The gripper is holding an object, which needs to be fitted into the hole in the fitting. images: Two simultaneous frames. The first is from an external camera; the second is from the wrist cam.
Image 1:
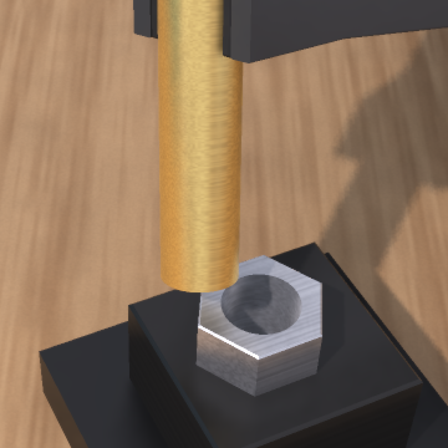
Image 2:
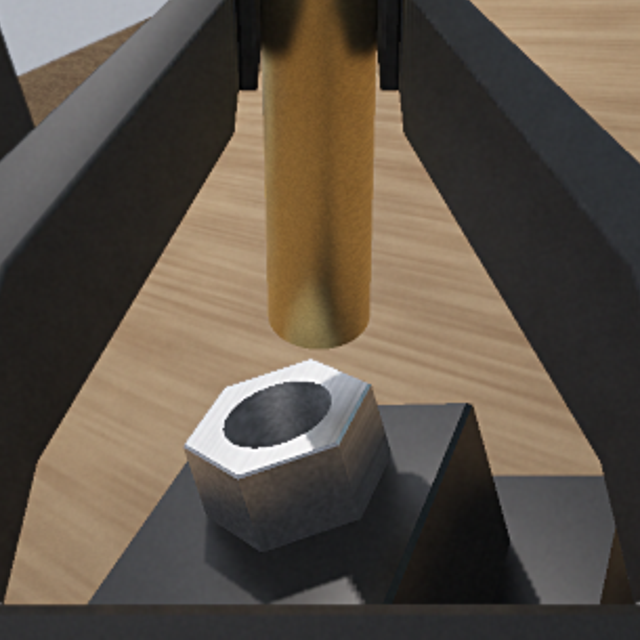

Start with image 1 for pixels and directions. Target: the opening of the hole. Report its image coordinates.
(261, 303)
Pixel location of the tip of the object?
(199, 275)
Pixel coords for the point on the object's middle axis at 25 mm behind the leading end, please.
(200, 157)
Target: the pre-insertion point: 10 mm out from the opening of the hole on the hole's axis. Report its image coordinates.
(264, 270)
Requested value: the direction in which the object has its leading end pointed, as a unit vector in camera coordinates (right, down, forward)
[0.01, 0.89, 0.45]
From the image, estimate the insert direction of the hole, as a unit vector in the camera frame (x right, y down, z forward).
[-0.01, 0.67, 0.74]
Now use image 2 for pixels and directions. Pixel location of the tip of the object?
(318, 313)
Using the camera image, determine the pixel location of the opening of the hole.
(277, 413)
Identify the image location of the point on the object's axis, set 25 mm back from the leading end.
(318, 179)
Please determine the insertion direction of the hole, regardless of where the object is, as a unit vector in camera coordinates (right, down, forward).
[0.27, 0.94, 0.23]
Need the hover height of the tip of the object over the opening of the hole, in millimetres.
9.2
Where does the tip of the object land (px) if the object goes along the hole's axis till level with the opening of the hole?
(334, 365)
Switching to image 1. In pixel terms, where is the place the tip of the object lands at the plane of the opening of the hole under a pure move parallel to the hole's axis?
(198, 305)
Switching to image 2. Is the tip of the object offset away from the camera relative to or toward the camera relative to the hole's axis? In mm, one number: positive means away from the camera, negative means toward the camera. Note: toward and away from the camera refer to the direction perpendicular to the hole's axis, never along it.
7.8
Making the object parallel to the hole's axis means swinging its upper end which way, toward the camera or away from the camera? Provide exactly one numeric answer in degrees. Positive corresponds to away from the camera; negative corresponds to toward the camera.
17.0
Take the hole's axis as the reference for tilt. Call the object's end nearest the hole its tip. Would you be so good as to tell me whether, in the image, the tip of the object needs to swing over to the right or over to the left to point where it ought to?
It needs to swing 12.3° over to the right.
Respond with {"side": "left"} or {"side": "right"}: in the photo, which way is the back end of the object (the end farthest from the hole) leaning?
{"side": "right"}
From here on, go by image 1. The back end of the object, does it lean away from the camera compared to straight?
Yes
